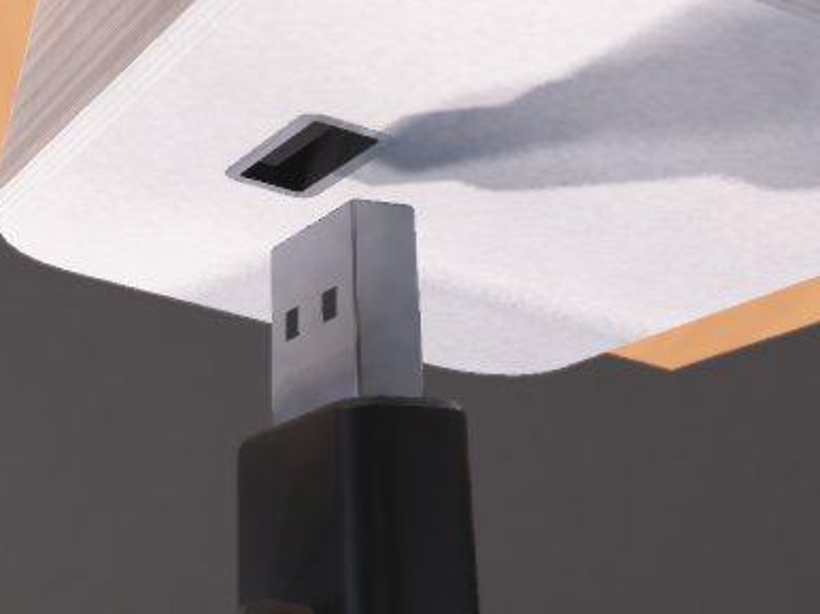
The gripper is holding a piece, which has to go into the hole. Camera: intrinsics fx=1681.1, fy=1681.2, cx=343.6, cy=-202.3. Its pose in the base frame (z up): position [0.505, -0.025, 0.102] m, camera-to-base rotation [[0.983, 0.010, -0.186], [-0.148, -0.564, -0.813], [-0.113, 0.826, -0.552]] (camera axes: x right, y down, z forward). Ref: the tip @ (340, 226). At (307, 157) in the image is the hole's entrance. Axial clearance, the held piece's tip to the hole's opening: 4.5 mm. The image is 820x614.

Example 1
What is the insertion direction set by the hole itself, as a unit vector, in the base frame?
[0.00, 0.00, -1.00]
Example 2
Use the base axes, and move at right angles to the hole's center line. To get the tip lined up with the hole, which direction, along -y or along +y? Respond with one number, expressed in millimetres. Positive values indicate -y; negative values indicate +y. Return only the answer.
0.0
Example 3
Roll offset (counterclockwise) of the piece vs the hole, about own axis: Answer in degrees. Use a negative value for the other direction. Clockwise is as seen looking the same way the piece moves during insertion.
-1
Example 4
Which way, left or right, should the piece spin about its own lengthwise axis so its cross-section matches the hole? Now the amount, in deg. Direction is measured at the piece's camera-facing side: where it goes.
Left, 1°
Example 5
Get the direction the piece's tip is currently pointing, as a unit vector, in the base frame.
[-0.13, 0.09, -0.99]
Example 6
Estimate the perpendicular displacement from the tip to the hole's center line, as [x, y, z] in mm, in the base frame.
[-2.7, 0.0, 0.0]
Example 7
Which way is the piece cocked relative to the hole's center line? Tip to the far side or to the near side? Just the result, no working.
Near side
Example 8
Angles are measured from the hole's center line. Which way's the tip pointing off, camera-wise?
Toward the camera.
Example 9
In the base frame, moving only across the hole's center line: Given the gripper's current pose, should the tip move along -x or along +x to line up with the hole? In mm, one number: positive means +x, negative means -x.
-2.7
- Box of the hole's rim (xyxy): [238, 119, 381, 192]
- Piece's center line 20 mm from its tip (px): (350, 568)
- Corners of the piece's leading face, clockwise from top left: (269, 247), (351, 196), (416, 204), (329, 253)
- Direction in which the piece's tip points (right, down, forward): [-0.03, -0.86, 0.50]
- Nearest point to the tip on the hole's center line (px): (298, 224)
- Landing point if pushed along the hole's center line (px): (348, 159)
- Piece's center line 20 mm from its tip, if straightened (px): (300, 563)
